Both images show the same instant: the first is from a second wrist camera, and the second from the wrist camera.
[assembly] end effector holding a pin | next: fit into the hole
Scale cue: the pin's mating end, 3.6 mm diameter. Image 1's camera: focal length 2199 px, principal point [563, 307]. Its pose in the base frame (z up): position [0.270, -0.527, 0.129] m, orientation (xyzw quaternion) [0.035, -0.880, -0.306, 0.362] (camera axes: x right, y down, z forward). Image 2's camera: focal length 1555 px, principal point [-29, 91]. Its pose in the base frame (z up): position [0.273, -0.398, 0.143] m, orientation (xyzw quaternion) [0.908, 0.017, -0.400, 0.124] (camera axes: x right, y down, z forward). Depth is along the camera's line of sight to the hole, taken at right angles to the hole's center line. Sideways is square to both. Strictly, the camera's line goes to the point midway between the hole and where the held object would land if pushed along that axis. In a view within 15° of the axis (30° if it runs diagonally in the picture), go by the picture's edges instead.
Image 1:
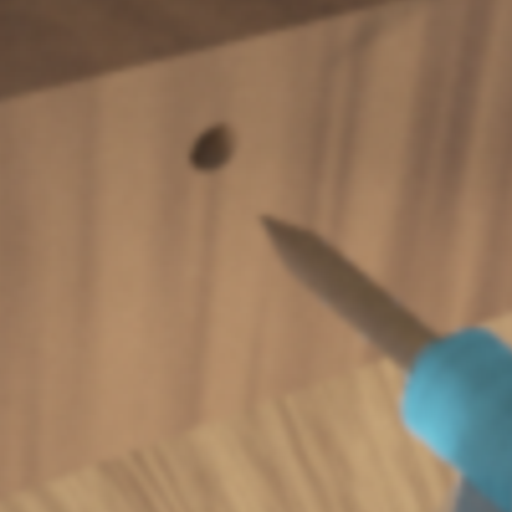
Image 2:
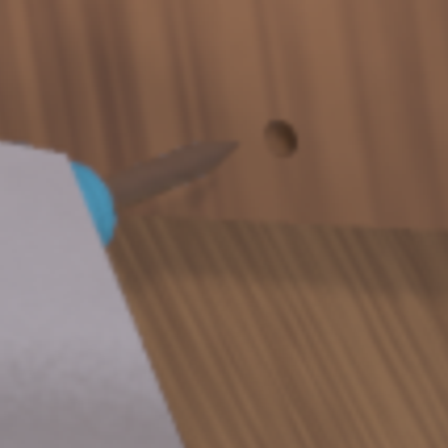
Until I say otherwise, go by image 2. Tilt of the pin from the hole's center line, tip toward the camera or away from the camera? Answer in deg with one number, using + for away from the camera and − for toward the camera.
-3
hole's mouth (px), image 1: [214, 148]
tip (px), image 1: [261, 217]
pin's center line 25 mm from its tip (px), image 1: [478, 402]
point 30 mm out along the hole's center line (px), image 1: [449, 380]
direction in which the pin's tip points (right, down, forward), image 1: [-0.66, -0.52, 0.54]
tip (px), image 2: [237, 143]
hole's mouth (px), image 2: [280, 139]
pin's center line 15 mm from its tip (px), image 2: [134, 185]
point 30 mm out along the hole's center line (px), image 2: [83, 213]
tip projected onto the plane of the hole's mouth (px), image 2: [282, 126]
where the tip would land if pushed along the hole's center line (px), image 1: [208, 163]
